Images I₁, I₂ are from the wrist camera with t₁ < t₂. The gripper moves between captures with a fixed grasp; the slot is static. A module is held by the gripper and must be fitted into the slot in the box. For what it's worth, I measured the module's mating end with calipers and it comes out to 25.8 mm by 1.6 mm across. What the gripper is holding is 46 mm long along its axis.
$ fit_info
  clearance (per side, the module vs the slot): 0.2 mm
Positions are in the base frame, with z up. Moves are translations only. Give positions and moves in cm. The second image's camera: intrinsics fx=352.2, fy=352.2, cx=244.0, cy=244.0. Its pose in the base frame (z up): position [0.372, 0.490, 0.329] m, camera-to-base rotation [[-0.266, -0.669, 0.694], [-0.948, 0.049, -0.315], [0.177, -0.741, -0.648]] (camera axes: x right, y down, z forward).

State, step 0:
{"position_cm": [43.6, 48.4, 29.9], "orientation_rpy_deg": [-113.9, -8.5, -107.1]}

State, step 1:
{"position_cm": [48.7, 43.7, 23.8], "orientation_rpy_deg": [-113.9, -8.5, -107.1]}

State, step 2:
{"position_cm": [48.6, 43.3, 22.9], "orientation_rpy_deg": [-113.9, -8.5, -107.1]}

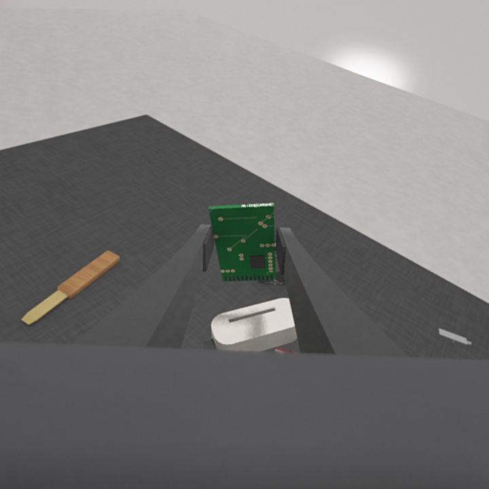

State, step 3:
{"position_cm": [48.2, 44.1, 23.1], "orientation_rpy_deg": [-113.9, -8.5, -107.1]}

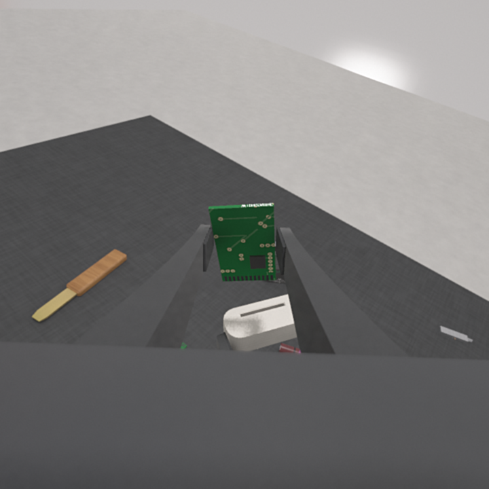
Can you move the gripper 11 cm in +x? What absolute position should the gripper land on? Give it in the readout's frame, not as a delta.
[59.2, 44.1, 23.1]

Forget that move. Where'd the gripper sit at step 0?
[43.6, 48.4, 29.9]
